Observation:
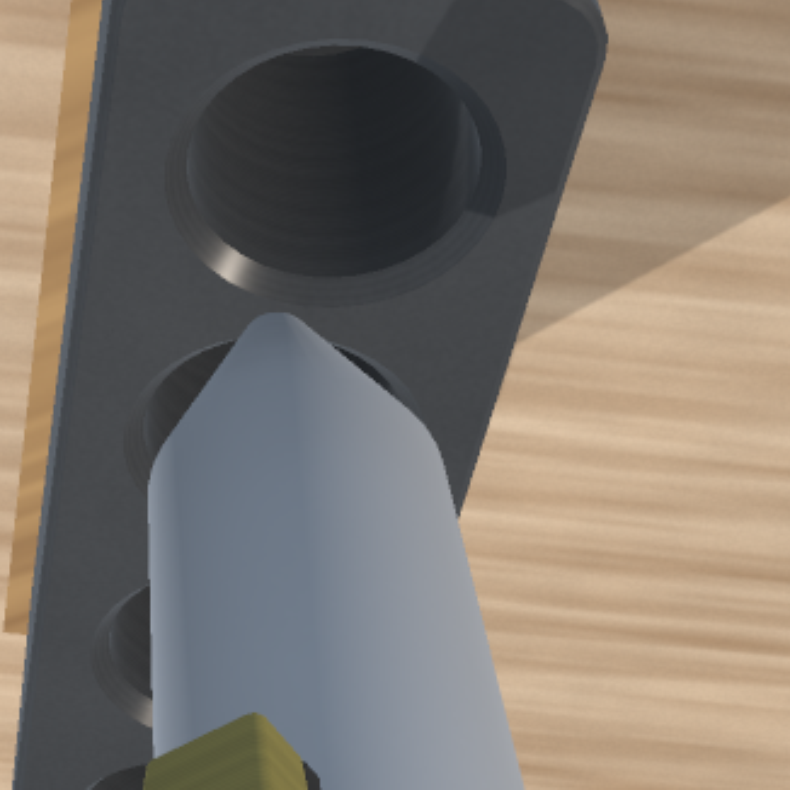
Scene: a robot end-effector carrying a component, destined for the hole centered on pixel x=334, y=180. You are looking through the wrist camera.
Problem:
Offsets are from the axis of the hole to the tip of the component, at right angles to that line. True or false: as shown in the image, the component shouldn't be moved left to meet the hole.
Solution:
True
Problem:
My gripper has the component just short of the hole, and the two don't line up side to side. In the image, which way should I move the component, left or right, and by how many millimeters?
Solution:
Right, 6.2 mm
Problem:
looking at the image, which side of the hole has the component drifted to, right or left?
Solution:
left
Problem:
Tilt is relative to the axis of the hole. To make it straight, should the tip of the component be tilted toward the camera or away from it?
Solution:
The tip should be tilted 7.7° toward the camera.
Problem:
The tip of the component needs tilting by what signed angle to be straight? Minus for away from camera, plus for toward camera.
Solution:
+7.7°
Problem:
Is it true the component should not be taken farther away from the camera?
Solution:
Yes
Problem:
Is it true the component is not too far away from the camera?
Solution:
No
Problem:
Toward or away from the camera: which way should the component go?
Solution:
Toward the camera
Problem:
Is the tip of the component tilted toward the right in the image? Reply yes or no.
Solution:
no
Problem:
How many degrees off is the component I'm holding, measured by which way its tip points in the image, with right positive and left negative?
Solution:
-3.2°
